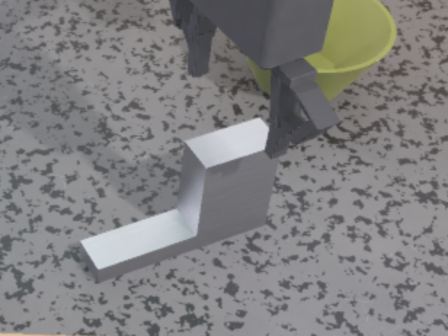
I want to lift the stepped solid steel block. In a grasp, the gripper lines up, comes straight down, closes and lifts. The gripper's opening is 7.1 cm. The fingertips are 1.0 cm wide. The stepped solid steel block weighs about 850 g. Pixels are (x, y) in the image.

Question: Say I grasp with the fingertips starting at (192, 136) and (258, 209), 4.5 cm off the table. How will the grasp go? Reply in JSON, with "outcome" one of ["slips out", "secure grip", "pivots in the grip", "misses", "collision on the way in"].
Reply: {"outcome": "secure grip"}
